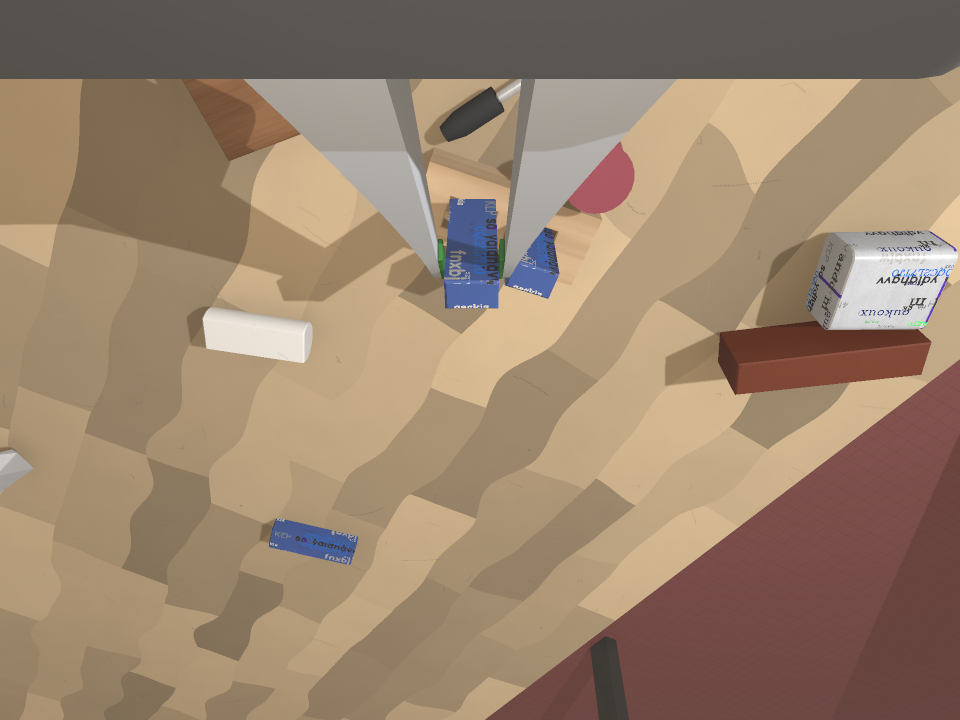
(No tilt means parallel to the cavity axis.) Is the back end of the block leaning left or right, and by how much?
Right, 3°
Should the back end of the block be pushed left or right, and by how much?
Left, 3°
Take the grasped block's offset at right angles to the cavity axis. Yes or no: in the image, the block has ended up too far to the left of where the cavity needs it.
No
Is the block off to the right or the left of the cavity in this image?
The right
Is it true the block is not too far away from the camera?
Yes
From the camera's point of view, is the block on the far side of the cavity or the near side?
The near side
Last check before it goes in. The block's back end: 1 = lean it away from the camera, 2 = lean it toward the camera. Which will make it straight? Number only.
2
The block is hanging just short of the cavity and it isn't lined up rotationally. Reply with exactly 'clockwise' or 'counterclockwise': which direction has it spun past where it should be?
counterclockwise
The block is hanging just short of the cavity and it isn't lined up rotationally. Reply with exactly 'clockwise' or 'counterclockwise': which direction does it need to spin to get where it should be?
clockwise
